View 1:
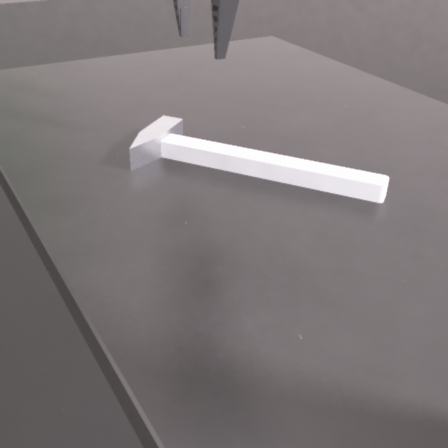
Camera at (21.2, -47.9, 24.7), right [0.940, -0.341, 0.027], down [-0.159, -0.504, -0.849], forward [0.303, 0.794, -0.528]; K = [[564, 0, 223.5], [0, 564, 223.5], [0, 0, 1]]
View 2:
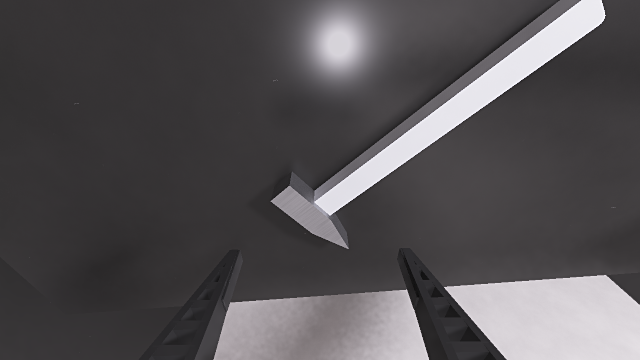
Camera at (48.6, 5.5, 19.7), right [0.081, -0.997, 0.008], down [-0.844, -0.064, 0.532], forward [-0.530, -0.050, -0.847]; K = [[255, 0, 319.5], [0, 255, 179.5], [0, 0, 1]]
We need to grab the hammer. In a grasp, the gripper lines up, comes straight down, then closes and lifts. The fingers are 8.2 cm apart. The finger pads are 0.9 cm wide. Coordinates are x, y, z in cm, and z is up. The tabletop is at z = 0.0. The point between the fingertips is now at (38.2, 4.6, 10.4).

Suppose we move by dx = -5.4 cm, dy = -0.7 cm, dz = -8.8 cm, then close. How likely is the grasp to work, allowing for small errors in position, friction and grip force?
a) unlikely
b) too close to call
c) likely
c

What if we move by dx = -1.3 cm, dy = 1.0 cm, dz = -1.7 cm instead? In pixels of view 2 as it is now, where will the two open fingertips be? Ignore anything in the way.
(233, 247) and (368, 245)

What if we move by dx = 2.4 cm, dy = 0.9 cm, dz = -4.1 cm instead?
(240, 175) and (375, 174)

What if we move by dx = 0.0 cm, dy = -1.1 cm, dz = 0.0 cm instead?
(262, 256) and (417, 254)

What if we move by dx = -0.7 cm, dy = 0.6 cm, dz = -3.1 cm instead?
(245, 224) and (373, 222)
